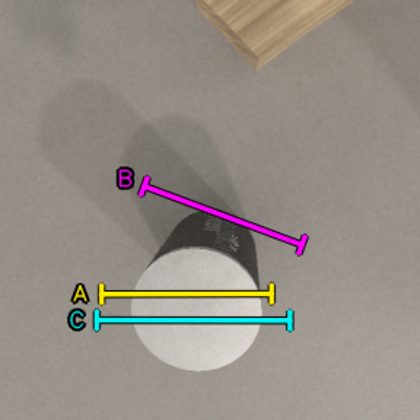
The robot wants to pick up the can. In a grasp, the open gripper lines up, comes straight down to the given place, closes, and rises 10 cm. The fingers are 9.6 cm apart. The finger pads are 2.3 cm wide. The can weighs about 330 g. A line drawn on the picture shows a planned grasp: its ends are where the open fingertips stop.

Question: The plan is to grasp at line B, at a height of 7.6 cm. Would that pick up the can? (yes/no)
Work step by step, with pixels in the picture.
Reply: Open fingertips: (144, 186) and (301, 244)
Way in: clear.
The fingers overlap it by 4.6 cm from their tips.
They meet a corner or a slope.
That's too steep for friction to hold.
Answer: no
